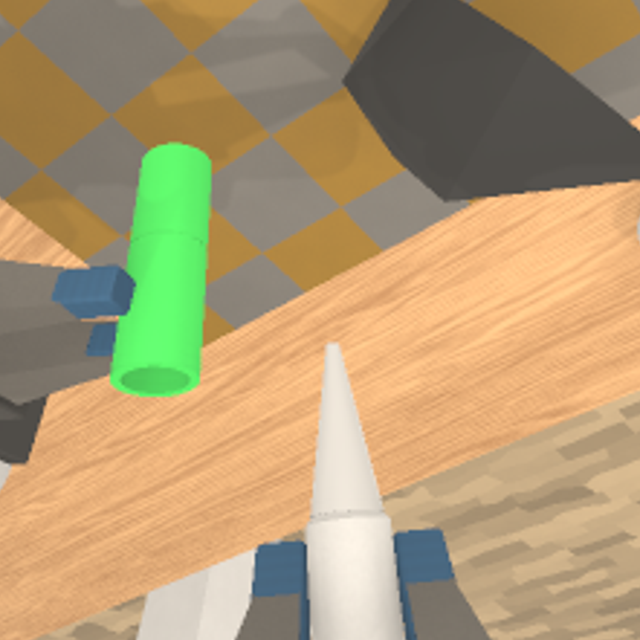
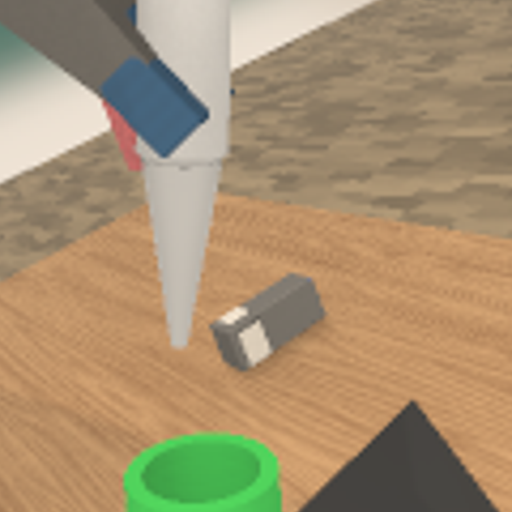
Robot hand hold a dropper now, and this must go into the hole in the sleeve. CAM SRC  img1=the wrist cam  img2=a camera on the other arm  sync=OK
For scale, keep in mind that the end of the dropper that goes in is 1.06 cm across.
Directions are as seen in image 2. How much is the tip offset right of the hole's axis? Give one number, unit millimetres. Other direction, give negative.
-1.3
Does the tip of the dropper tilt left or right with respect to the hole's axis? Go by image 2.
Left
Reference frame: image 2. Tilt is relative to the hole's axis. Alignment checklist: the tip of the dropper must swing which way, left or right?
right
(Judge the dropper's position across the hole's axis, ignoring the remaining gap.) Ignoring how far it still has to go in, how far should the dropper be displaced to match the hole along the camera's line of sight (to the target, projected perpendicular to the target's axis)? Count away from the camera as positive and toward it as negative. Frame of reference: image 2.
-32.5 mm
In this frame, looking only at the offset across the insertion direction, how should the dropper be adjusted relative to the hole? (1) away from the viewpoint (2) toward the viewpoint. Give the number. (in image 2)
2
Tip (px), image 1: (332, 344)
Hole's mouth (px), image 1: (155, 380)
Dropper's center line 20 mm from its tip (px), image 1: (344, 478)
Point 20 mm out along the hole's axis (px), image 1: (142, 507)
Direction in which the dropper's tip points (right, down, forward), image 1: [-0.08, -0.82, 0.57]
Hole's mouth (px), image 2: (201, 470)
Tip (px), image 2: (179, 344)
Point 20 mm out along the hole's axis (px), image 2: (184, 270)
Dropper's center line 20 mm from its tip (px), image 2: (181, 195)
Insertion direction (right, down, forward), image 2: [0.08, 1.00, 0.05]
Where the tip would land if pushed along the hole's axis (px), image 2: (179, 346)
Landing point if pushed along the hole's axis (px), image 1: (332, 343)
